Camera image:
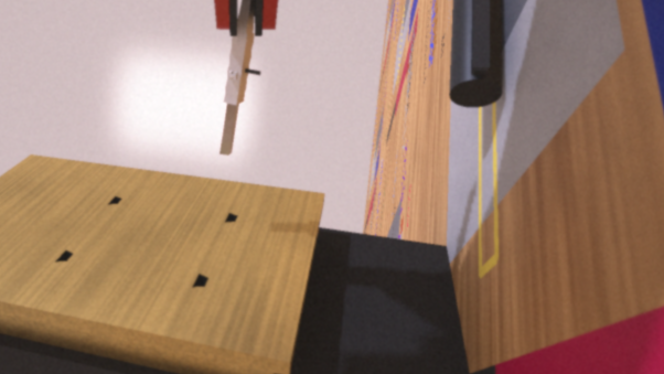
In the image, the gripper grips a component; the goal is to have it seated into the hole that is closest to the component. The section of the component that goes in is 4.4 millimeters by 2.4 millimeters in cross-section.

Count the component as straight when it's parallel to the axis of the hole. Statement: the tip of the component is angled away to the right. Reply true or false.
false

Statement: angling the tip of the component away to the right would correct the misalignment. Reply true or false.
true

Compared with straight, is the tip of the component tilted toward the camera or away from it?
The tip is tilted 10° toward the camera.

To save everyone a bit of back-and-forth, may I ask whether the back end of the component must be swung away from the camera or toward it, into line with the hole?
Toward

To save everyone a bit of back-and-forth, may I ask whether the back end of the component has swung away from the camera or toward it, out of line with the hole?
Away

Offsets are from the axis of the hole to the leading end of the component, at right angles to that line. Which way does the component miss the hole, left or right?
left
